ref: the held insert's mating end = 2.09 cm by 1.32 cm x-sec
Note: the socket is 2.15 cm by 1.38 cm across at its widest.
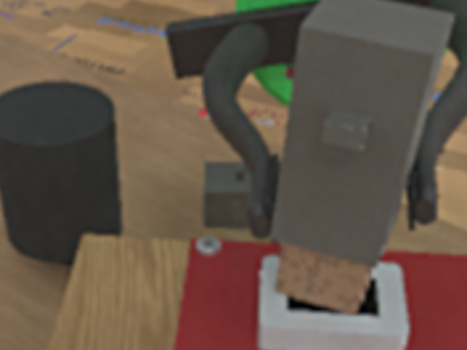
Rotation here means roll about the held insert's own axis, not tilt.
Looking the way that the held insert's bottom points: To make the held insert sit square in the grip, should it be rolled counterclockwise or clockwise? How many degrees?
counterclockwise, 14°
